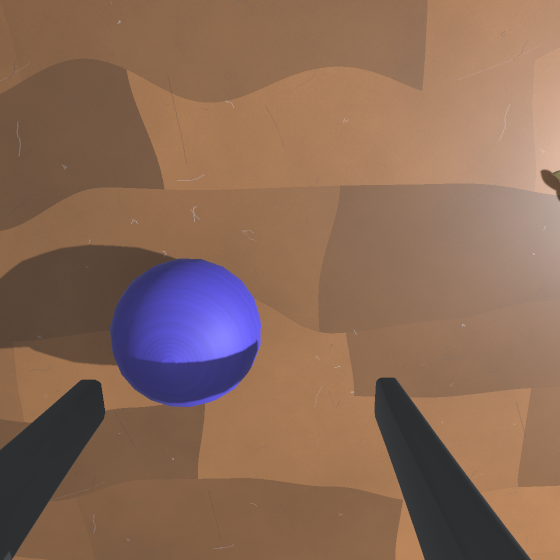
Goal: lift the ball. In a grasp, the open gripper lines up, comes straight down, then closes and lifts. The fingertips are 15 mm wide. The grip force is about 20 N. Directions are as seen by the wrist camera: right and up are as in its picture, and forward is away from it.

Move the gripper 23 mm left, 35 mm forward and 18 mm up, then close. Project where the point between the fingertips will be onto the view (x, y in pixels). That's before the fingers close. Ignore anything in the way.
(189, 326)

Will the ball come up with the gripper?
Yes

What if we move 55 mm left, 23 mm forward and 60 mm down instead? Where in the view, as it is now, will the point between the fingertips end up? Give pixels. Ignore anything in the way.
(95, 542)

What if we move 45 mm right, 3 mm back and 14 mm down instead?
(384, 446)

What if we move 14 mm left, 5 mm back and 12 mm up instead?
(189, 362)

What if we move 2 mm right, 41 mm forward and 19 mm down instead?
(253, 414)
